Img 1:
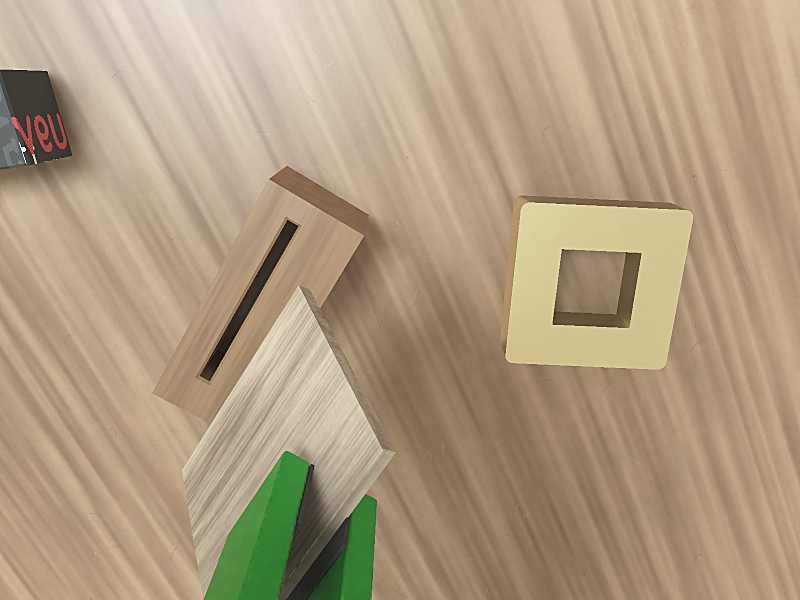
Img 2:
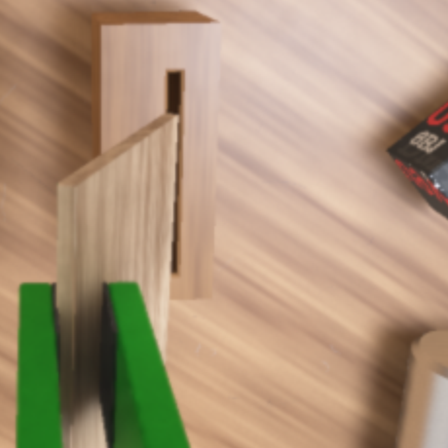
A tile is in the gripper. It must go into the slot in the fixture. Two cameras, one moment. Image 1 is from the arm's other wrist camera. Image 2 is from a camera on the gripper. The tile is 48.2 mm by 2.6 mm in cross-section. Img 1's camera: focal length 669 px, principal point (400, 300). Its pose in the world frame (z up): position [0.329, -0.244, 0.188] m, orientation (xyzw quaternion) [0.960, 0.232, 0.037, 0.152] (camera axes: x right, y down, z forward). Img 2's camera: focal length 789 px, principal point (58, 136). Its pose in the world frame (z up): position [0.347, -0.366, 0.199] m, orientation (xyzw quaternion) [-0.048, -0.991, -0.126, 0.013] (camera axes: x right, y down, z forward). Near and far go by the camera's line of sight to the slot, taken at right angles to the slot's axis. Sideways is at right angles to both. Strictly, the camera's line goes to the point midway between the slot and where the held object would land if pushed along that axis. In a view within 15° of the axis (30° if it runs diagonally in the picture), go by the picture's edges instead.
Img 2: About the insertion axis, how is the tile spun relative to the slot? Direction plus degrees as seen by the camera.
CW 2°
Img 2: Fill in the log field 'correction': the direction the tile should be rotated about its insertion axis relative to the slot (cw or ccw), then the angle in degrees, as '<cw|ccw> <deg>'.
ccw 2
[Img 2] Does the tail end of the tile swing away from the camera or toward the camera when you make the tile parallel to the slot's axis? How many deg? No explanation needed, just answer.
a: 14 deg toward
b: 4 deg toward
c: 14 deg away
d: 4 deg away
c
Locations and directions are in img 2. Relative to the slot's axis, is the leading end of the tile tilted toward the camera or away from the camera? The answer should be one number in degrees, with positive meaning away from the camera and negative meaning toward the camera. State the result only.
14
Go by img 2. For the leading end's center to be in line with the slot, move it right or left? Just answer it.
right
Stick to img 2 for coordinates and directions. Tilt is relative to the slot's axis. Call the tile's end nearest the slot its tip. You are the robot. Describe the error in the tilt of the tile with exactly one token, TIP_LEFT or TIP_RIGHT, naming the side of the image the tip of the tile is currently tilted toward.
TIP_RIGHT
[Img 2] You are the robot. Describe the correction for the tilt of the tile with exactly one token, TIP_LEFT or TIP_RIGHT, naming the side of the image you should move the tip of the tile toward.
TIP_LEFT
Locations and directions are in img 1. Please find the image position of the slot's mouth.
(246, 304)
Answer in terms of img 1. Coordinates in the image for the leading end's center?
(243, 383)
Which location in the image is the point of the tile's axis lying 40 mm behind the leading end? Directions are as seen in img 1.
(291, 540)
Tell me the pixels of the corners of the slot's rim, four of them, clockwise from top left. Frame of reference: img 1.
(287, 220), (298, 226), (209, 382), (198, 377)
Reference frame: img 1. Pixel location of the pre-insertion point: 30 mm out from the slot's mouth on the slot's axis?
(215, 349)
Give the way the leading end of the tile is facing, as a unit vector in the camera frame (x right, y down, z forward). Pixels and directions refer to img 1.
[-0.37, -0.51, 0.78]
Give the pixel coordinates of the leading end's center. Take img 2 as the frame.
(165, 243)
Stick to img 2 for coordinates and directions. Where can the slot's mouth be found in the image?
(173, 177)
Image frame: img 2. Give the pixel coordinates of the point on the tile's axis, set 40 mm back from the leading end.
(80, 341)
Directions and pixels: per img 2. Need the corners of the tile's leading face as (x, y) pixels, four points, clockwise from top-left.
(164, 113), (178, 114), (166, 363), (153, 360)
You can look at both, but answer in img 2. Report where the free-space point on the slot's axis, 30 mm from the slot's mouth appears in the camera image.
(200, 223)
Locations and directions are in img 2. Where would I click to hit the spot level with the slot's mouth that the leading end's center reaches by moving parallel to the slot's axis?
(137, 180)
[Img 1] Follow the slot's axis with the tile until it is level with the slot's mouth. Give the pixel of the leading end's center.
(276, 319)
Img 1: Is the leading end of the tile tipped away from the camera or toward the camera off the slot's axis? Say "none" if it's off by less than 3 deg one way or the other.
none
